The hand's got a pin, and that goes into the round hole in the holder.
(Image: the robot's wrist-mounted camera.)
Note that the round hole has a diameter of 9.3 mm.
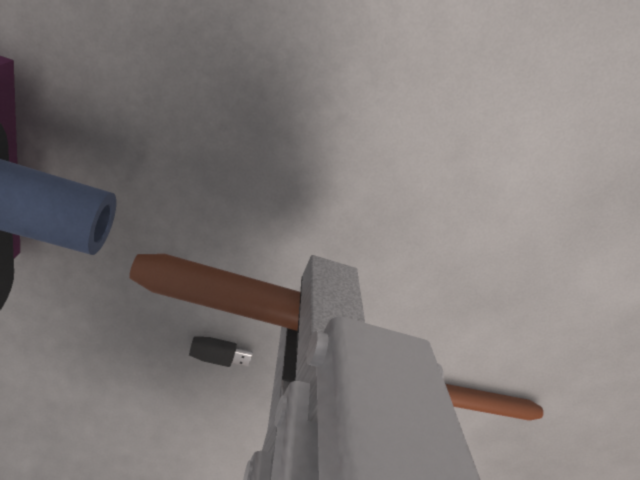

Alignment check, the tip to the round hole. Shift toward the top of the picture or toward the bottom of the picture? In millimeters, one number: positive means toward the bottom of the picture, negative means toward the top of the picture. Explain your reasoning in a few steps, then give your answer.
Tip at [134, 266], round hole at [103, 223]
Gap along the axis ≈ 11.9 mm
Pushed straight in, it lands at [76, 250]
Its miss has a component of 32.8 px toward the bottom of the picture
Scale that way ≈ 4.54 px/mm
Offset = 32.8 / 4.54 = 7.2 mm
So: -7.2

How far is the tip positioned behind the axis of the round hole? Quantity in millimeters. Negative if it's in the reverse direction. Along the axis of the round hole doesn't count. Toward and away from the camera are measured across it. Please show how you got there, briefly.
Tip at [134, 266], round hole at [103, 223]
Gap along the axis ≈ 11.9 mm
Pushed straight in, it lands at [76, 250]
Its miss has a component of 16.1 px toward the viewer
Scale that way ≈ 1.41 px/mm
Offset = 16.1 / 1.41 = 11.4 mm
So: -11.4
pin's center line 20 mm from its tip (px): [225, 291]
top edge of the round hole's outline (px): [109, 205]
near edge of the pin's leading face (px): [131, 266]
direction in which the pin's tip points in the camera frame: [-0.94, -0.29, -0.18]
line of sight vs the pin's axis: 79 degrees
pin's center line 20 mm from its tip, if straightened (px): [225, 291]
